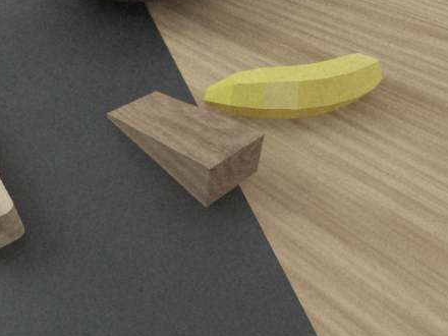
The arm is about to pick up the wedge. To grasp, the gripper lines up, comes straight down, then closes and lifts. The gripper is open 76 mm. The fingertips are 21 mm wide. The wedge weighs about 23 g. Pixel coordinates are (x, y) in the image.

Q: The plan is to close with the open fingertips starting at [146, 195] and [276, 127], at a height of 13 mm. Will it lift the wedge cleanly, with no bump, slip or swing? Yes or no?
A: Yes
